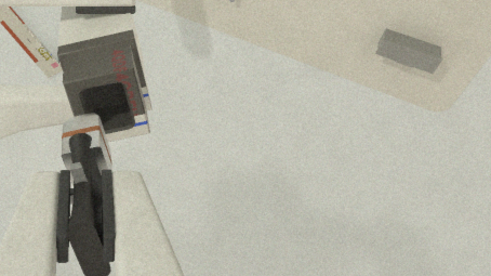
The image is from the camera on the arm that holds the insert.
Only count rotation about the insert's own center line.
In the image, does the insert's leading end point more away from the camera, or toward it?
away
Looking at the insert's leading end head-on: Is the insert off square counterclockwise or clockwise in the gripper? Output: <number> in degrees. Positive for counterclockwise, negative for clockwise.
-15
